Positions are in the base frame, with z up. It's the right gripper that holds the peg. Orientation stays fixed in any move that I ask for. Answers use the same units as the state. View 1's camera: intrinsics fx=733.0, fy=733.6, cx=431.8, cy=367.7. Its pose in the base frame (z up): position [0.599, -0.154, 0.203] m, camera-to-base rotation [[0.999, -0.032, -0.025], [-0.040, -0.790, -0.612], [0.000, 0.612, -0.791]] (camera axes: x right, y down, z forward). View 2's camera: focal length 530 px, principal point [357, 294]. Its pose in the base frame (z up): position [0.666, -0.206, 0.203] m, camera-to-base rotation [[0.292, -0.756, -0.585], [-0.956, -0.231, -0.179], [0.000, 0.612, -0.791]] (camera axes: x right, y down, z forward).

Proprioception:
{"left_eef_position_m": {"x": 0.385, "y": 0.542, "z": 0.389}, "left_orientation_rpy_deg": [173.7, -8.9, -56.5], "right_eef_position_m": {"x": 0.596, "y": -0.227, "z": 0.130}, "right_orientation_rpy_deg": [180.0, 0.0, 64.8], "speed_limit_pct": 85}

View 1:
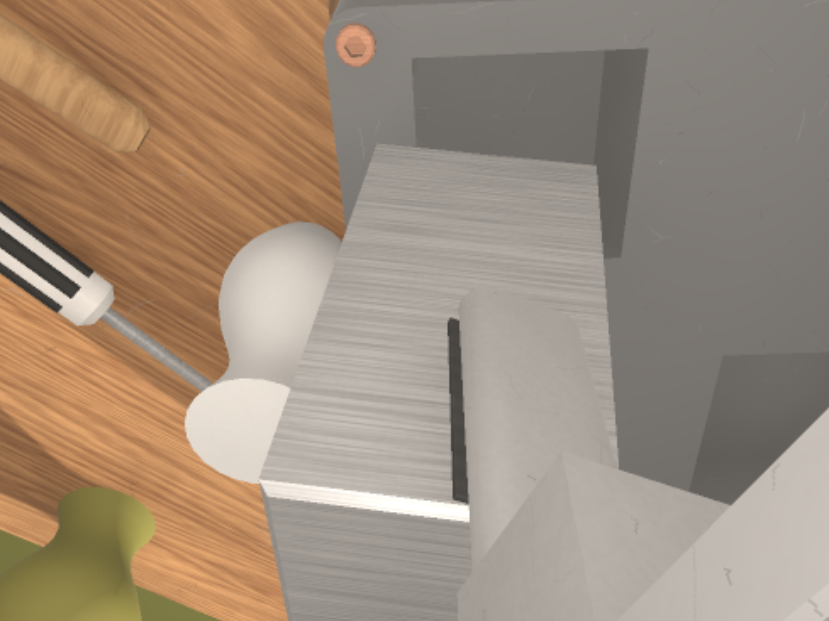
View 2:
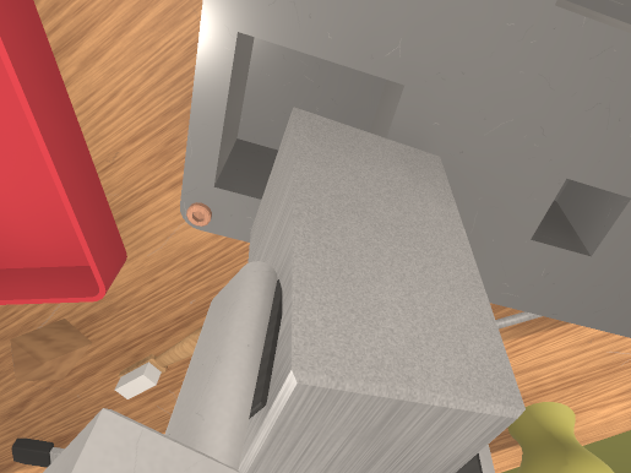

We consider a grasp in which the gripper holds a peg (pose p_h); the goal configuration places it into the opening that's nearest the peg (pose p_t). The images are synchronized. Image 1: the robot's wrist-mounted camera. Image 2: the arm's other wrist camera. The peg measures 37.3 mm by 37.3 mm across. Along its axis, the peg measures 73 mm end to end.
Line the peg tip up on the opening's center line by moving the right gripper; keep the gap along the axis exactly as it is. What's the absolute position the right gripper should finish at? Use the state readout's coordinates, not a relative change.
{"x": 0.605, "y": -0.215, "z": 0.130}
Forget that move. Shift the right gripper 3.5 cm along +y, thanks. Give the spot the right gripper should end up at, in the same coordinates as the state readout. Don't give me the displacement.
{"x": 0.596, "y": -0.192, "z": 0.130}
